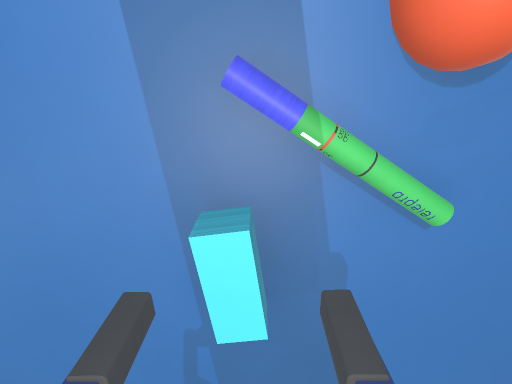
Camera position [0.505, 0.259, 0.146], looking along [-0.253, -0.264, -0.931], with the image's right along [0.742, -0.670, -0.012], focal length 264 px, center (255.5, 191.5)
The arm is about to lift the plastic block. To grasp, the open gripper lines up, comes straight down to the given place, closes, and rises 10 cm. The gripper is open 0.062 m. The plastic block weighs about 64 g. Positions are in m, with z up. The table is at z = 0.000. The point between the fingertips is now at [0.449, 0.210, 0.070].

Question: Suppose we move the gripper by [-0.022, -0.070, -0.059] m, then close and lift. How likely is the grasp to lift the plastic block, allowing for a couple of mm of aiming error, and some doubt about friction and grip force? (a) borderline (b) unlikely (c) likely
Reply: b

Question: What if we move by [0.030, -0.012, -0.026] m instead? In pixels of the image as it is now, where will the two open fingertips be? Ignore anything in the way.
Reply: [239, 240] and [377, 238]
